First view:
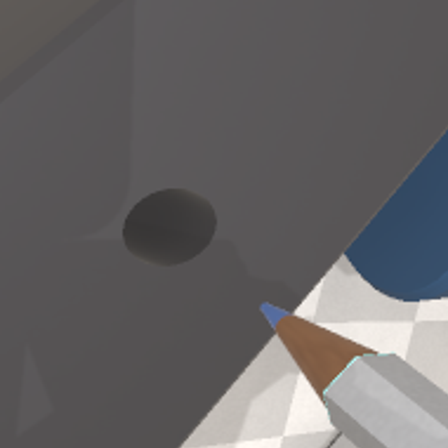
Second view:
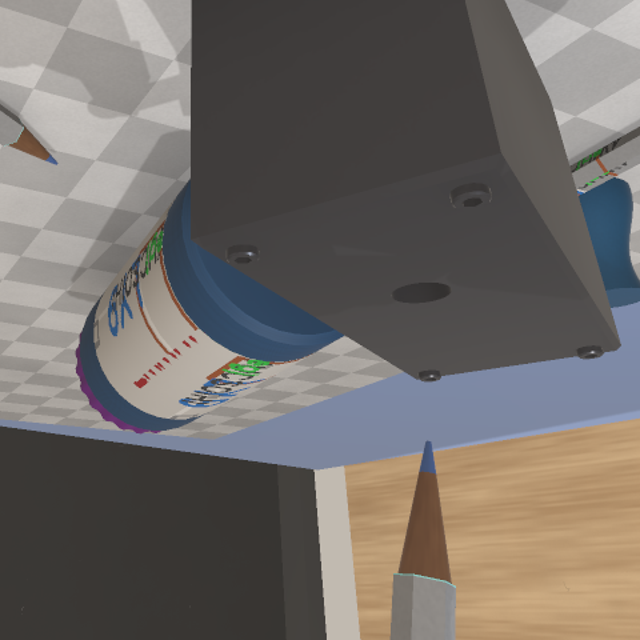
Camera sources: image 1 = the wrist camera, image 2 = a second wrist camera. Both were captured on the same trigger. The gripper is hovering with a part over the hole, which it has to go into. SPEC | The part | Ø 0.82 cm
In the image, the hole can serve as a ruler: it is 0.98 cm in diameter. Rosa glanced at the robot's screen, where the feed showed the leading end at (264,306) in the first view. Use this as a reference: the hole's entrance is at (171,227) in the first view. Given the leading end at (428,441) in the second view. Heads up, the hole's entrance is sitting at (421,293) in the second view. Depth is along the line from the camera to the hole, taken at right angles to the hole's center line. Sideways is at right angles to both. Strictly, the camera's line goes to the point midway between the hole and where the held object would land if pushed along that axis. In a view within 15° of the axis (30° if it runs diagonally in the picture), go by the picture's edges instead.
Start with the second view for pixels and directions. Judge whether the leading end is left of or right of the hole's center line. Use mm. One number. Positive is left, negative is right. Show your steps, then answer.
Leading end at (428,441), hole at (421,293)
Gap along the axis ≈ 23.9 mm
Pushed straight in, it lands at (405,288)
Its miss has a component of 14.4 px left
Scale that way ≈ 6.26 px/mm
Offset = 14.4 / 6.26 = 2.3 mm
=> 2.3
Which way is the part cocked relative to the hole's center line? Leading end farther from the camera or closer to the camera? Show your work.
If it were straight, the part would be seen about 80° from end-on
It's seen about 75° from end-on
Its tail end leans 80 - 75 = 5° closer to the camera, so its leading end points farther from the camera
=> Farther
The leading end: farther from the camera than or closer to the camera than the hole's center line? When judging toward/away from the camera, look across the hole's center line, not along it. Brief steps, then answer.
The second view: leading end at (428,441), hole at (421,293)
The first view: leading end at (264,306), hole at (171,227)
Let g be the gap along the axis, d the offset away from the second view's camera, and s the offset to the right in the second view
s ≈ -2.3 mm
In the second view it looks 21.6 mm out along the axis: 0.94 g + 0.33 d = 21.6
In the first view it looks 3.5 mm across the axis (down is positive): -0.9 d - 0.43 s = 3.5
Solving: g = 24.0 mm, d = -2.8 mm
=> Closer
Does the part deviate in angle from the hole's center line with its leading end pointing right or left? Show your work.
Leading end at (428,441)
20 mm back along its center line: (424,594)
If it were straight, that would be at (451,597)
The difference has a component of 26.9 px left
At about 7.71 px/mm, that's 26.9 / 7.71 = 3.5 mm
Its tail end leans asin(3.5 / 20) = 10° that way, so its leading end points right
=> Right
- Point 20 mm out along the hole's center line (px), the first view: (258,265)
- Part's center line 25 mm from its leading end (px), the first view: (403,421)
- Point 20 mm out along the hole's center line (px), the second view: (440,417)
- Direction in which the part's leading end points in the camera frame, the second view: [0.19, -0.83, 0.53]
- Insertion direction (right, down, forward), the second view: [0.00, -0.86, 0.50]
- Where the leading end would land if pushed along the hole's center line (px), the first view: (159,255)
